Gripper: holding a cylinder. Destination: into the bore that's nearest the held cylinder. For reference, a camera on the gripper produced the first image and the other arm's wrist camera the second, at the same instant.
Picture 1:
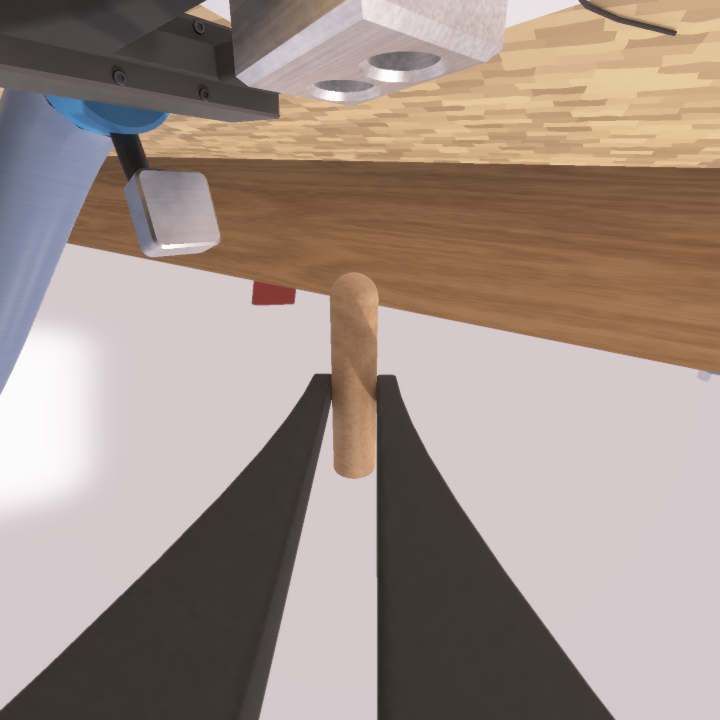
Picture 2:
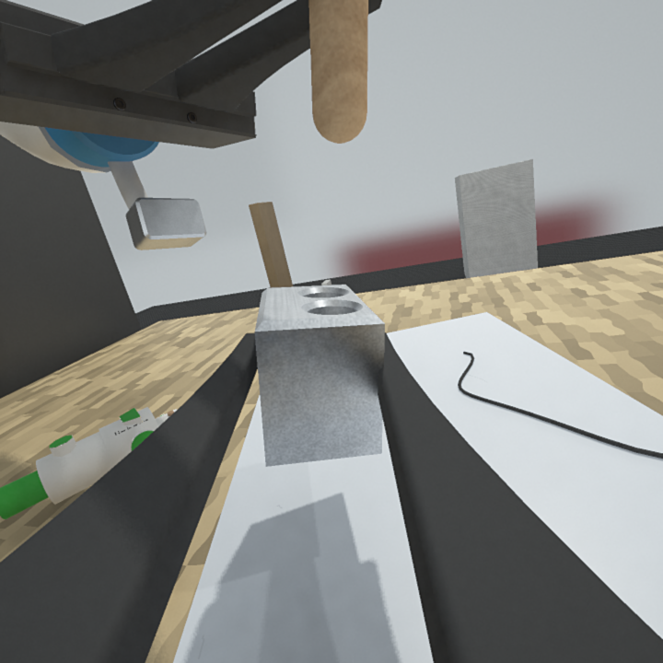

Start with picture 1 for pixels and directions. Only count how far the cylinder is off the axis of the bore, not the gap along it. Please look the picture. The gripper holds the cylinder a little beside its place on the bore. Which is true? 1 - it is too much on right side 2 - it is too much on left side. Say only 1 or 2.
1
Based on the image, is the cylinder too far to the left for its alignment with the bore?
No
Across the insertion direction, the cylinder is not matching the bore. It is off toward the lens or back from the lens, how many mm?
Back from the lens, 2 mm.
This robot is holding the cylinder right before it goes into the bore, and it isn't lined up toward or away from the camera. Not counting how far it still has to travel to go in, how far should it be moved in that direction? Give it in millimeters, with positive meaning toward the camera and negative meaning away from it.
+2 mm
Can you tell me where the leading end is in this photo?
(353, 273)
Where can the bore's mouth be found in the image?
(343, 91)
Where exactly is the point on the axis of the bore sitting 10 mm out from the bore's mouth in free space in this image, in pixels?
(344, 132)
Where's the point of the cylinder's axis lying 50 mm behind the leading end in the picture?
(354, 412)
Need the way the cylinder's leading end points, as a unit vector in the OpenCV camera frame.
[0.00, -0.94, -0.33]
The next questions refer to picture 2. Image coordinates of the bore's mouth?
(332, 306)
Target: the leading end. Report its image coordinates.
(340, 142)
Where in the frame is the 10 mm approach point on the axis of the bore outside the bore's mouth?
(331, 276)
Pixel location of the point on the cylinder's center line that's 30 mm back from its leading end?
(338, 21)
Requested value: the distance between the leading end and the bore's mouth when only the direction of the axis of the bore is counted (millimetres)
50 mm
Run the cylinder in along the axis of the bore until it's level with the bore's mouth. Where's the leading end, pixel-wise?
(341, 306)
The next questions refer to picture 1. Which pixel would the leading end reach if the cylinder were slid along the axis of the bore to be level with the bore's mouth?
(353, 93)
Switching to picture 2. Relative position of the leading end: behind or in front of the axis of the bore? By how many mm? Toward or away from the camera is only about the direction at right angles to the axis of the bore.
Behind, 1 mm
